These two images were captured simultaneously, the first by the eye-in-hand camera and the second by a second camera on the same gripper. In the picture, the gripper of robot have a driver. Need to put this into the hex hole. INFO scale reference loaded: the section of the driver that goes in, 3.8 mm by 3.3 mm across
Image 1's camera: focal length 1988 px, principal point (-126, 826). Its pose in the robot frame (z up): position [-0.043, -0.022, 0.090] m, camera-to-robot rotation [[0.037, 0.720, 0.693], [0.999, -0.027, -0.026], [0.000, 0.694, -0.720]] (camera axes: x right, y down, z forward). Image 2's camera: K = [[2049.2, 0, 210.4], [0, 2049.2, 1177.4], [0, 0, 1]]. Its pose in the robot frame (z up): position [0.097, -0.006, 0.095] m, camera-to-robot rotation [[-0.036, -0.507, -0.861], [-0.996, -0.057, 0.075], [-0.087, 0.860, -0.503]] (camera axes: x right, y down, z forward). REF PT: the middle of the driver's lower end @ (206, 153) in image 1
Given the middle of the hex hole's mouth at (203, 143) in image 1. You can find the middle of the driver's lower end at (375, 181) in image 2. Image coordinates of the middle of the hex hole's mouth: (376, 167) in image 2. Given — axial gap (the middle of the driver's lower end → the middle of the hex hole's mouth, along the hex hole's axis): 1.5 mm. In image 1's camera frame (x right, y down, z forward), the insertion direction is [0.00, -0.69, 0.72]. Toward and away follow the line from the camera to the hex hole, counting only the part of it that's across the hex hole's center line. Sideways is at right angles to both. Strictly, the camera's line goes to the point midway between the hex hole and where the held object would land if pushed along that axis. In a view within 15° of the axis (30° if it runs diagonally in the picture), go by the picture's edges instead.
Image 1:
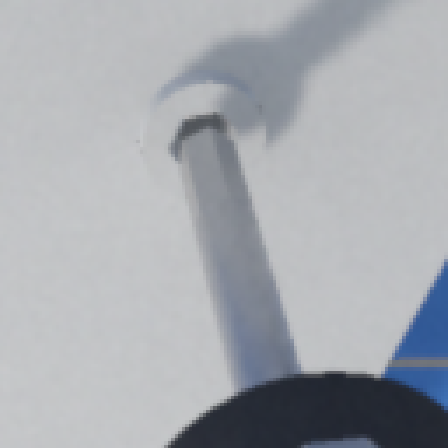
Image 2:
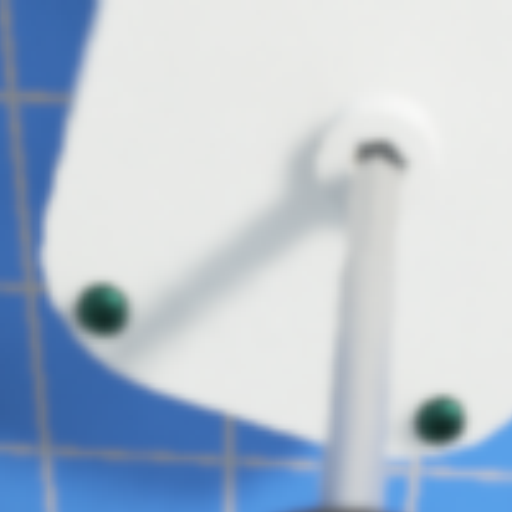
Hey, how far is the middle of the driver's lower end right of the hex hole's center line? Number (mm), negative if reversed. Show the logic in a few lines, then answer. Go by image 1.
Tip at (206, 153), hex hole at (203, 143)
Gap along the axis ≈ 1.5 mm
Pushed straight in, it lands at (203, 143)
Its miss has a component of 0.4 px left
Scale that way ≈ 16.15 px/mm
Offset = 0.4 / 16.15 = 0.0 mm
Final answer: 0.0

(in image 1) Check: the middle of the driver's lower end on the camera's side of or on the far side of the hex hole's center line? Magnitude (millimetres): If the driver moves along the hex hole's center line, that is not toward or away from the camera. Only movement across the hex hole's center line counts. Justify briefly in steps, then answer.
Image 1: tip at (206, 153), hex hole at (203, 143)
Image 2: tip at (375, 181), hex hole at (376, 167)
Let g be the gap along the axis, d the offset away from image 1's camera, and s the offset to the right in image 1
s ≈ 0.0 mm
In image 1 it looks 0.7 mm out along the axis: 0.44 g + 0.9 d = 0.7
In image 2 it looks 0.8 mm out along the axis: 0.55 g - 0.78 d + 0.29 s = 0.8
Solving: g = 1.5 mm, d = 0.0 mm
Final answer: 0.0 mm

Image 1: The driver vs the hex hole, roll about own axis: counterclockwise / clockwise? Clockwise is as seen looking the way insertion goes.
counterclockwise

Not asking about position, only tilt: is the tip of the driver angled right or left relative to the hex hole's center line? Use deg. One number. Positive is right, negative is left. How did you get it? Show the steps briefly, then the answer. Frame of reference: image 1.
Tip at (206, 153)
30 mm back along its center line: (274, 410)
If it were straight, that would be at (274, 410)
The difference has a component of 0.0 px right
At about 19.62 px/mm, that's 0.0 / 19.62 = 0.0 mm
Its back end leans asin(0.0 / 30) = 0° that way
Final answer: 0
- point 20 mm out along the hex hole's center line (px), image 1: (246, 300)
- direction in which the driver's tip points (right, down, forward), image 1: [0.00, -0.69, 0.72]
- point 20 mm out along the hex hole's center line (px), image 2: (361, 367)
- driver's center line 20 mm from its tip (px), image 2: (360, 383)
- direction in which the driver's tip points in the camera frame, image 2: [0.09, -0.86, 0.50]
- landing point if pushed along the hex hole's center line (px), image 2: (376, 167)

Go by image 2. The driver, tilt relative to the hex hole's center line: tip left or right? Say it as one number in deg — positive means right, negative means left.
0
